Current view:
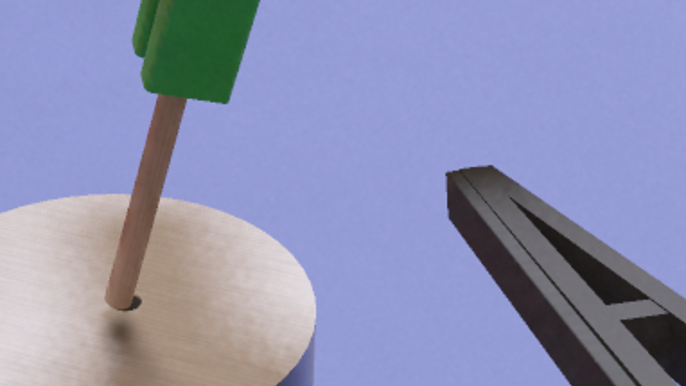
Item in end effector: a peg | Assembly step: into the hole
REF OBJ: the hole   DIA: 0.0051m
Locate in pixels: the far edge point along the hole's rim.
[125, 293]

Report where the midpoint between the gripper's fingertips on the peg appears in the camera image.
[178, 70]

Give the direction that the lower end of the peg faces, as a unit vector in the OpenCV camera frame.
[-0.24, 0.92, 0.31]

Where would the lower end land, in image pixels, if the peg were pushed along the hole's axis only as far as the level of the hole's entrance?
[117, 313]

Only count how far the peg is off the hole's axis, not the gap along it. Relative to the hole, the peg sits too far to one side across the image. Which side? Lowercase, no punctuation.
left

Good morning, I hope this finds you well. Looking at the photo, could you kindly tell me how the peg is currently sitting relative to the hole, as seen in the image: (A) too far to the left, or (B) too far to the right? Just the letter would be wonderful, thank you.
A

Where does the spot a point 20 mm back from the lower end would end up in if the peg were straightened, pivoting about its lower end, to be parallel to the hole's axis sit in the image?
[116, 197]

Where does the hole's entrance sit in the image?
[125, 301]

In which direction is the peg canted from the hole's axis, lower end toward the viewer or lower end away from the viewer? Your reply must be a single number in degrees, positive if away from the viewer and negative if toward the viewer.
+2

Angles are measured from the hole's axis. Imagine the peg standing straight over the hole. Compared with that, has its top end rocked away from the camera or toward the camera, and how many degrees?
Toward the camera, 2 degrees.

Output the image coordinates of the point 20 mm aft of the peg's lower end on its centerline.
[144, 202]

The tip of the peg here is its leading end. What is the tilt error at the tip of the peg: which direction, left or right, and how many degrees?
Left, 14°

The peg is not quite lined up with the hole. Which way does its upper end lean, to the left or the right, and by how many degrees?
To the right, 14°

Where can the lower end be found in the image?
[117, 301]

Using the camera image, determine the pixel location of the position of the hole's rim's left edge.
[111, 302]

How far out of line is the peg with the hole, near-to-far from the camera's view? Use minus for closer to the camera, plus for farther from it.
-3.5 mm

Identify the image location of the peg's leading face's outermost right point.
[131, 304]

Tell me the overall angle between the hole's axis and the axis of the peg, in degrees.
14
